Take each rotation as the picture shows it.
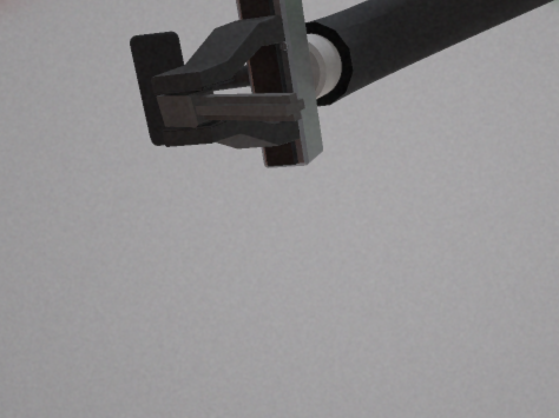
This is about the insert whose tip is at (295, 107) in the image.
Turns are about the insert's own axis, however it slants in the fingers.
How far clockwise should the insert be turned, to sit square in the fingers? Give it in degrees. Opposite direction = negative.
5.7

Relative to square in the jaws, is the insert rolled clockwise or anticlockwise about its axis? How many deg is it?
anticlockwise, 5.7°
